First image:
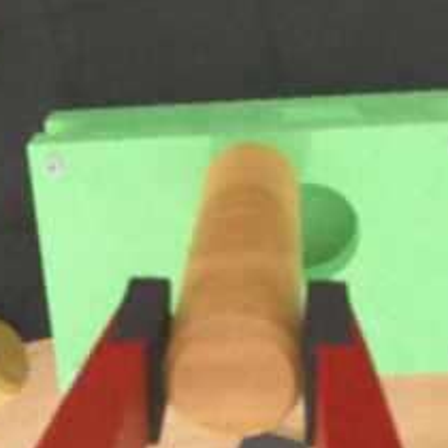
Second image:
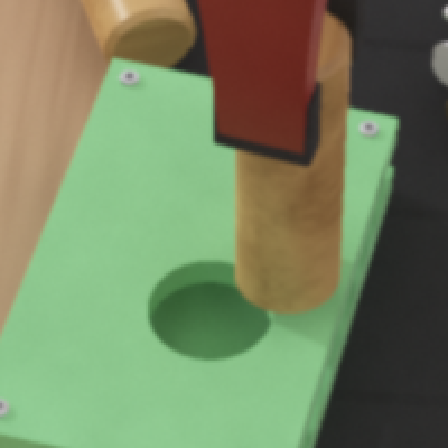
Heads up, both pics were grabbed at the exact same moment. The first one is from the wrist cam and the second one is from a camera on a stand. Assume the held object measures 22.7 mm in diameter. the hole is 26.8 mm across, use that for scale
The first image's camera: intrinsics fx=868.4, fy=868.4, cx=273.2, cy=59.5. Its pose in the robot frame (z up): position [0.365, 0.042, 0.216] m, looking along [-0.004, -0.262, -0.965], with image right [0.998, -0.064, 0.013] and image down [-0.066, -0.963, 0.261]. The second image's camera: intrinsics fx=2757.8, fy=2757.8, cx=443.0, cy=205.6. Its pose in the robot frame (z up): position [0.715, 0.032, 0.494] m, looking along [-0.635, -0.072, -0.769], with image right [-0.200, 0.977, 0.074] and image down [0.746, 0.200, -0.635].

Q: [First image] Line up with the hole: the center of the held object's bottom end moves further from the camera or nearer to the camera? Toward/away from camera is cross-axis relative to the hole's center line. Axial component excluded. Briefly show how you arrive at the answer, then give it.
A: The first image: tip at [251, 184], hole at [305, 234]
The second image: tip at [287, 278], hole at [210, 309]
Let g be the gap along the axis, d the offset away from the first image's camera, and s the offset to the right in the first image
s ≈ -12.3 mm
In the first image it looks -12.6 mm out along the axis: 0.45 g + 0.89 d + 0.06 s = -12.6
In the second image it looks 7.0 mm out along the axis: 0.61 g + 0.21 d - 0.77 s = 7.0
Solving: g = 0.7 mm, d = -13.7 mm
Answer: further
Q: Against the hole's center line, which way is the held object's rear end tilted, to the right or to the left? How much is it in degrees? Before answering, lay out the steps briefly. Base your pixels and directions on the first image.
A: Tip at [251, 184]
50 mm back along its center line: [240, 301]
If it were straight, that would be at [248, 295]
The difference has a component of 8.0 px to the left
At about 5.52 px/mm, that's 8.0 / 5.52 = 1.4 mm
Its rear end leans asin(1.4 / 50) = 2° that way, so its tip points to the right
Answer: left, 2°
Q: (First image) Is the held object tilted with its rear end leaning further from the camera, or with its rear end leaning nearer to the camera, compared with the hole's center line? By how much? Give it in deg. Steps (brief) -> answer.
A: If it were straight, the held object would be seen about 23° from end-on
It's seen about 25° from end-on
Its rear end leans 25 - 23 = 2° further from the camera, so its tip points nearer to the camera
Answer: further, 2°
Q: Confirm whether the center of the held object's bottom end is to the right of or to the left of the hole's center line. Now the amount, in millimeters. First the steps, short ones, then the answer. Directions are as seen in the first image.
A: Tip at [251, 184], hole at [305, 234]
Gap along the axis ≈ 0.7 mm
Pushed straight in, it lands at [251, 183]
Its miss has a component of 51.4 px to the left
Scale that way ≈ 4.18 px/mm
Offset = 51.4 / 4.18 = 12.3 mm
Answer: left, 12.3 mm
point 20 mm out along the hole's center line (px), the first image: [309, 275]
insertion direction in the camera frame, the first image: [-0.01, -0.26, 0.97]
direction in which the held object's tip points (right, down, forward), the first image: [0.01, -0.29, 0.96]
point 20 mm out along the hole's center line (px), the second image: [211, 251]
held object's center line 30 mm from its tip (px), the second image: [289, 185]
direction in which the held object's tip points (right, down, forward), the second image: [-0.06, 0.66, 0.75]
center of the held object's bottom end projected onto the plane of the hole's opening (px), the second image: [287, 280]
